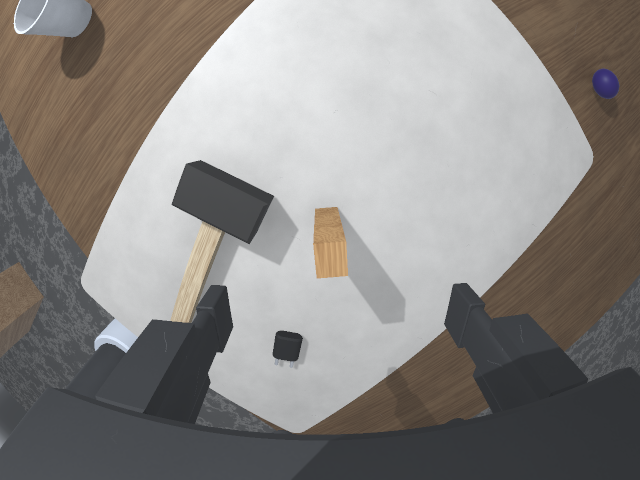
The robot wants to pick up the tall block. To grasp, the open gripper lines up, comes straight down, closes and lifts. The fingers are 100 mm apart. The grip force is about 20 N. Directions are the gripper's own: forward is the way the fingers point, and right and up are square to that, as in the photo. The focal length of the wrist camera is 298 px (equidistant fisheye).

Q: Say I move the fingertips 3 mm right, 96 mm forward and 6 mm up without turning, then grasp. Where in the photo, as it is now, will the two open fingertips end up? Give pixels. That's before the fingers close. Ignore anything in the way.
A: [268, 229] and [403, 229]

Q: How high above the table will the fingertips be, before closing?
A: 78 mm

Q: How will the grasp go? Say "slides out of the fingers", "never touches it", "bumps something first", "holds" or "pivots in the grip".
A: holds
